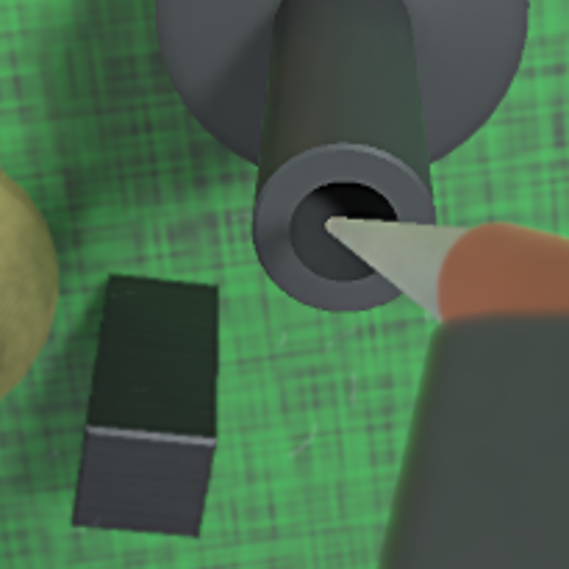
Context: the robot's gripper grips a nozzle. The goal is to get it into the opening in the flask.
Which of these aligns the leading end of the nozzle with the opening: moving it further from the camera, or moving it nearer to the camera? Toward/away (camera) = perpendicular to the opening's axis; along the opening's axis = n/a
further

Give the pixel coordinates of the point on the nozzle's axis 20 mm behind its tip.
[397, 251]

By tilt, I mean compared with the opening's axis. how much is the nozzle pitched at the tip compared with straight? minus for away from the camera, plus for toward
-27°

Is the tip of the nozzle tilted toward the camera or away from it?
away

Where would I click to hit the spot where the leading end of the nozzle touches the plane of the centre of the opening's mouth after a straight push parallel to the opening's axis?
[333, 183]

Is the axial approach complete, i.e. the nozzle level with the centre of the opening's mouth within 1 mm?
no

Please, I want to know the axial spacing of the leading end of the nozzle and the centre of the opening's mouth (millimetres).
6.4

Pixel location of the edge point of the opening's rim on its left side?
[289, 231]

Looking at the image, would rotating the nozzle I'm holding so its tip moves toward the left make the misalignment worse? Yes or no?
Yes

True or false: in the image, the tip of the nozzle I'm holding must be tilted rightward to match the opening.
True

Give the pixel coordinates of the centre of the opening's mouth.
[344, 231]

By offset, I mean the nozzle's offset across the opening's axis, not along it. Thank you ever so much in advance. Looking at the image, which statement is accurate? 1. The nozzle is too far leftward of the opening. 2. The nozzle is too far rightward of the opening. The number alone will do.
1

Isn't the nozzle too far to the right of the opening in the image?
No

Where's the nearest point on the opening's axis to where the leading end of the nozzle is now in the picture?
[345, 276]

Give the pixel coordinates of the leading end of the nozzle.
[333, 225]

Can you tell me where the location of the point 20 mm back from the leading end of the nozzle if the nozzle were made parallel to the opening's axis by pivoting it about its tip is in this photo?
[332, 394]
